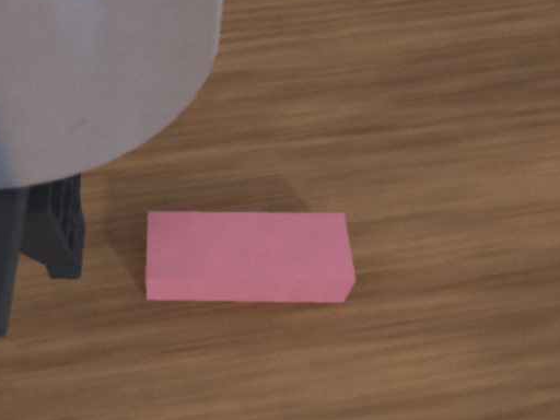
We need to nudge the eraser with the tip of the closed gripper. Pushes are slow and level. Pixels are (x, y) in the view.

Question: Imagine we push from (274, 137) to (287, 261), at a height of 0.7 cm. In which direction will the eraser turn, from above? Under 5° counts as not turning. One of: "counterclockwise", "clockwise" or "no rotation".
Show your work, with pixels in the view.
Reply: In the view, it goes mostly down.
The center of mass is at (244, 256).
The push's line passes right of the center of mass.
Pushing down, right of the center of mass, turns it clockwise.
Answer: clockwise
